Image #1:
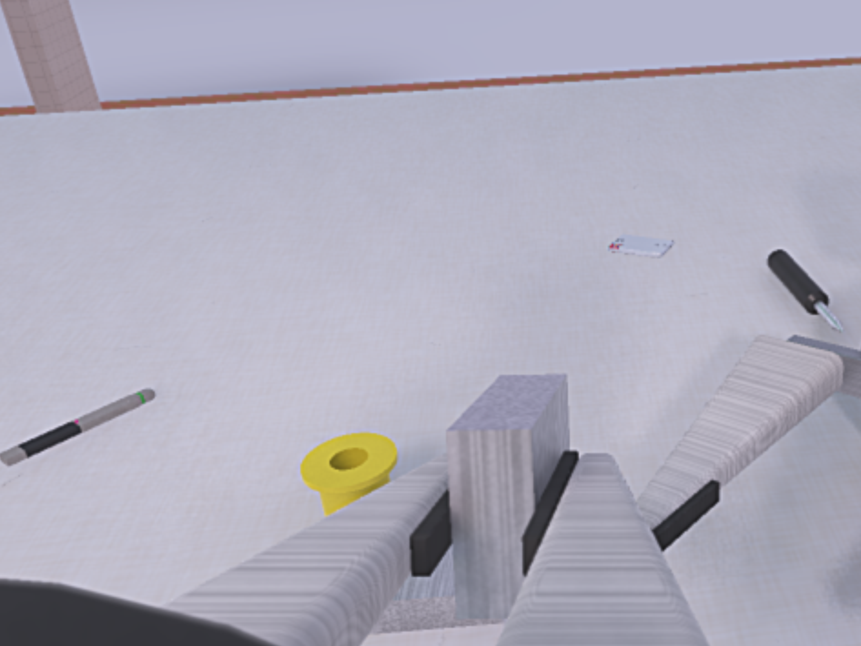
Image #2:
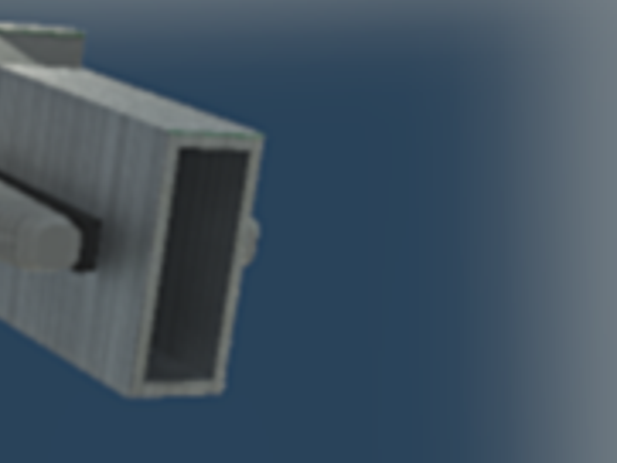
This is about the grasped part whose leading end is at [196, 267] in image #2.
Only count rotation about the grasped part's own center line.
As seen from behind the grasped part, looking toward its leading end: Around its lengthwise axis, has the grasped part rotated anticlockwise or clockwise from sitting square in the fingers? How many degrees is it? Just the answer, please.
anticlockwise, 1 deg

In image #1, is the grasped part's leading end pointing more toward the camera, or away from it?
away
